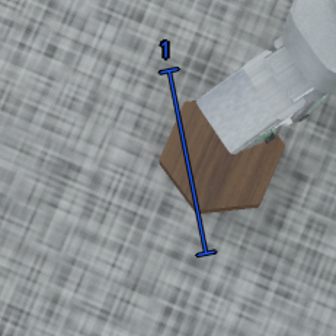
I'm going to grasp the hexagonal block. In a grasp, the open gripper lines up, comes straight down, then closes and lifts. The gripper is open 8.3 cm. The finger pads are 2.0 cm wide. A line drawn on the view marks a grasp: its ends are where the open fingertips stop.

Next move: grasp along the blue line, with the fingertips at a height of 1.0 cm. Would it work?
Yes.
